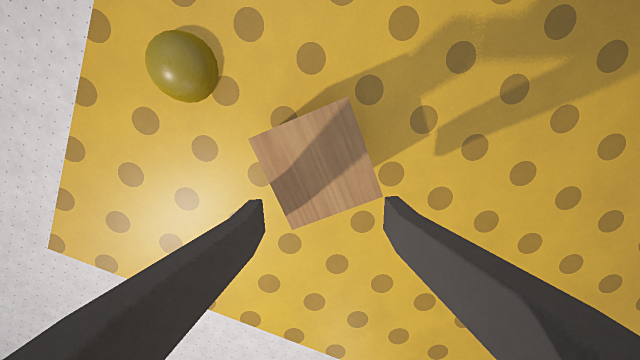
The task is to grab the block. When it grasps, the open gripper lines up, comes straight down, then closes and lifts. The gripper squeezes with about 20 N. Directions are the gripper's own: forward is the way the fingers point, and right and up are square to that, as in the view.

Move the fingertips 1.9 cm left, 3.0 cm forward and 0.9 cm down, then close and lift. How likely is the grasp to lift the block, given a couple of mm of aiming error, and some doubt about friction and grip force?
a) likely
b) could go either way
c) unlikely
c
